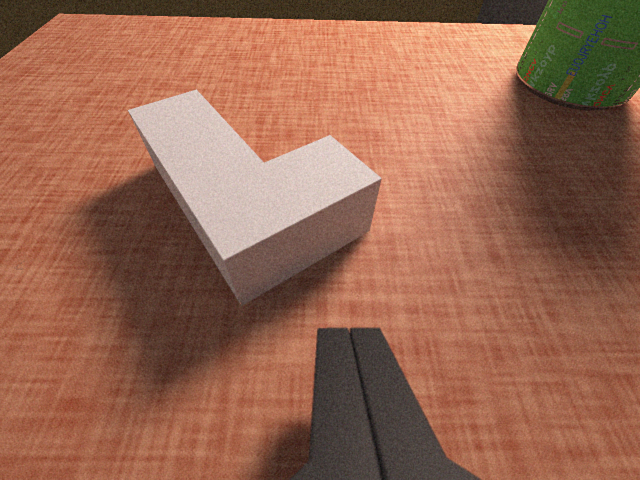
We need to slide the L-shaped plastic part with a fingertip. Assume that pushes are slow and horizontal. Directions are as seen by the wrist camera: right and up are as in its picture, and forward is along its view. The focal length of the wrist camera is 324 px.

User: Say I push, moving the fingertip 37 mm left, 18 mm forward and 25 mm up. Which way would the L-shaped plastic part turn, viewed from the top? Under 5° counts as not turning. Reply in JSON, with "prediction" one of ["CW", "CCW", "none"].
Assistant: {"prediction": "CW"}

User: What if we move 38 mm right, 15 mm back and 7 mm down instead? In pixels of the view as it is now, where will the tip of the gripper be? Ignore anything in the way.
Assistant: (524, 404)

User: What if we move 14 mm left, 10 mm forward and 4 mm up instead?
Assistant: (299, 328)
